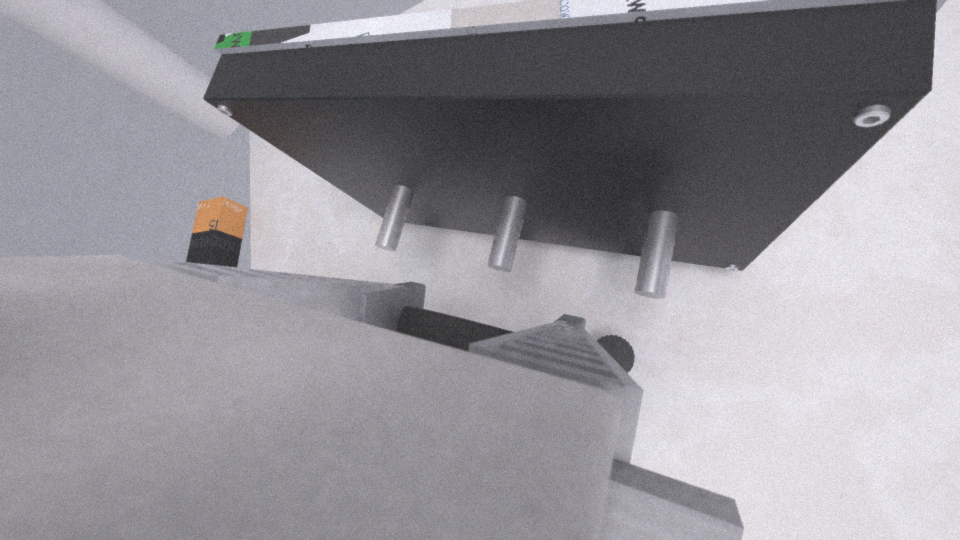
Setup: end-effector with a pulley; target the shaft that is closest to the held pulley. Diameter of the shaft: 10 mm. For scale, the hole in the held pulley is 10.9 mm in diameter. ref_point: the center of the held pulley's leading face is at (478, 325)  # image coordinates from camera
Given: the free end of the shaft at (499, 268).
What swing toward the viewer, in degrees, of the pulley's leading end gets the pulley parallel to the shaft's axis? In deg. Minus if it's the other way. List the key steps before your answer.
If it were straight, the pulley would be seen about 88° from end-on
It's seen about 88° from end-on
Its rear end leans 88 - 88 = 0°
Final answer: 0
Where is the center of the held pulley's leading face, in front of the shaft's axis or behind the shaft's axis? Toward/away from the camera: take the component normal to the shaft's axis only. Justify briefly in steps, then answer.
Leading end at (478, 325), shaft at (499, 268)
Gap along the axis ≈ 24.9 mm
Pushed straight on, it lands at (495, 258)
Its miss has a component of 8.4 px toward the viewer
Scale that way ≈ 0.52 px/mm
Offset = 8.4 / 0.52 = 16.2 mm
Final answer: In front
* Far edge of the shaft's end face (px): (498, 270)
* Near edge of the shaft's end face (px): (499, 265)
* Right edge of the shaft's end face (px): (511, 271)
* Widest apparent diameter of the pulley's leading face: 156 px
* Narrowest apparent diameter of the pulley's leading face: 6 px
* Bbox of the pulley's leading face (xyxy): [403, 305, 555, 345]
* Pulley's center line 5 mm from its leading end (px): (475, 339)
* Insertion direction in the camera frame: [0.25, -0.95, 0.17]
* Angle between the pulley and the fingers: 72°
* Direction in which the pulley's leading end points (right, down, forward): [0.25, -0.95, 0.17]
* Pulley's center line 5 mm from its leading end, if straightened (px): (475, 339)
